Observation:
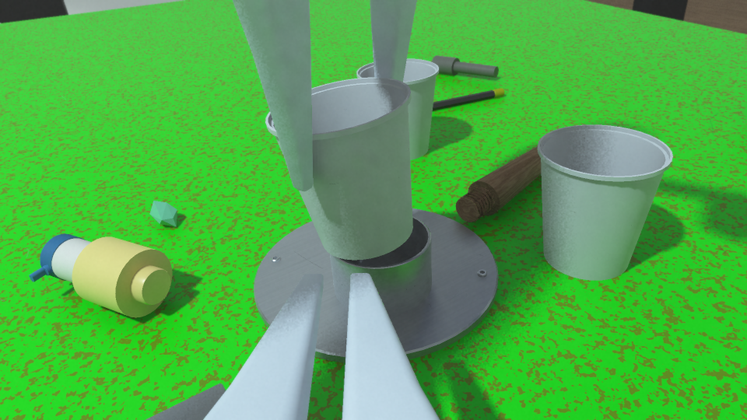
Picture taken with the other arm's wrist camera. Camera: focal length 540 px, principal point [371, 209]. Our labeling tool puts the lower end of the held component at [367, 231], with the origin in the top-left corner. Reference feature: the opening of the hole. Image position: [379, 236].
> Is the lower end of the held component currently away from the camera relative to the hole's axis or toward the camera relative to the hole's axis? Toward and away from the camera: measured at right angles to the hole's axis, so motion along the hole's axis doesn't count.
Toward
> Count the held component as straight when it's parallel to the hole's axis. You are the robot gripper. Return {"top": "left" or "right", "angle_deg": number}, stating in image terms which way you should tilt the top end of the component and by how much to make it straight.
{"top": "right", "angle_deg": 7}
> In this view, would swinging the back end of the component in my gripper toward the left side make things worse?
Yes
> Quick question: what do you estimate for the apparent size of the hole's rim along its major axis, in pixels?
97 px
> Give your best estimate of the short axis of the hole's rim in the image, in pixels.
54 px
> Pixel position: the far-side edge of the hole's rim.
[377, 212]
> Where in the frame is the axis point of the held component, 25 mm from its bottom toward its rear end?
[355, 182]
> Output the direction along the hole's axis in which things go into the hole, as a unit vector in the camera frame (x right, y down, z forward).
[0.07, 0.86, 0.51]
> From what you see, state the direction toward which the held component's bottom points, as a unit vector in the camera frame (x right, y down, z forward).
[0.19, 0.84, 0.50]
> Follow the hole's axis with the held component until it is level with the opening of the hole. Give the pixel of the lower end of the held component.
[368, 245]
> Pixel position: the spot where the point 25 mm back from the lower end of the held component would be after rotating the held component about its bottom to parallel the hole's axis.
[363, 181]
